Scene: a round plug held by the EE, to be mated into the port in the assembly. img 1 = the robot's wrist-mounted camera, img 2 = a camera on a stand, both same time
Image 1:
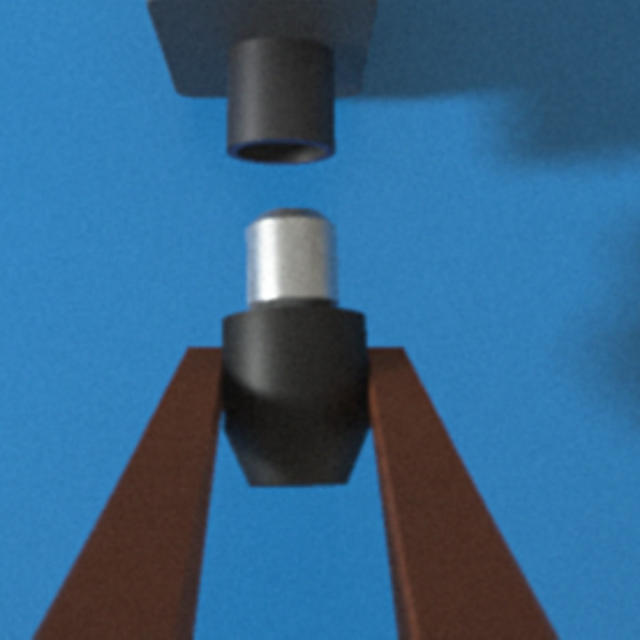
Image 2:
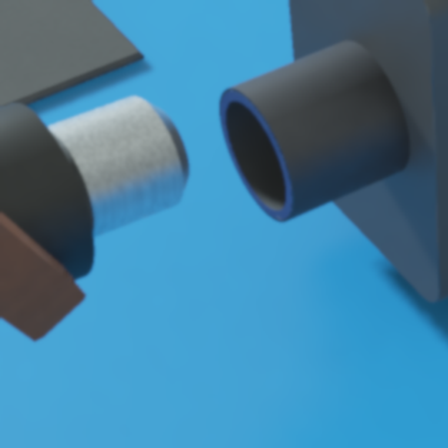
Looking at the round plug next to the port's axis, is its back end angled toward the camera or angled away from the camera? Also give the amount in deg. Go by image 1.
Toward, 4°
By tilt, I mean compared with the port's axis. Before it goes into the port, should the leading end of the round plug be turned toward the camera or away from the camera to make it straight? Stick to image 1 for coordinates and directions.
toward
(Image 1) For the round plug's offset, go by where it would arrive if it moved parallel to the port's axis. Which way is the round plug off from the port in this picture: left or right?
right
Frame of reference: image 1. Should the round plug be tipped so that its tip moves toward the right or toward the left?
Its tip should move toward the right.
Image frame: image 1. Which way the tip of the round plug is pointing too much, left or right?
It points too much to the left.
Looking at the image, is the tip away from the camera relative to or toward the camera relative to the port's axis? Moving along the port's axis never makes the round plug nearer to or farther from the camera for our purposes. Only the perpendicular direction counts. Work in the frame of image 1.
Toward
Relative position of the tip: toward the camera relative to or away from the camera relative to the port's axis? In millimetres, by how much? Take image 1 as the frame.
Toward, 7.7 mm
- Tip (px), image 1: (291, 215)
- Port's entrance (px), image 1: (280, 152)
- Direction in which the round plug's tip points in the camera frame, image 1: [-0.03, -0.93, 0.36]
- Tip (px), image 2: (168, 146)
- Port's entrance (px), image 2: (255, 155)
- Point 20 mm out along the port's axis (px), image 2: (91, 224)
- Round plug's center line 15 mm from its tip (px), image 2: (39, 194)
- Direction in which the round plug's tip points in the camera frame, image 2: [0.77, -0.38, 0.52]
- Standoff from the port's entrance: 10.8 mm
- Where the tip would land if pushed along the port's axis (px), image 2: (257, 109)
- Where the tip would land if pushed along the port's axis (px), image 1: (291, 139)
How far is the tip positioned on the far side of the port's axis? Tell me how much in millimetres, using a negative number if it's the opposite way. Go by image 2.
-6.4
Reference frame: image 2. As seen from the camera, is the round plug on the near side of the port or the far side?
near
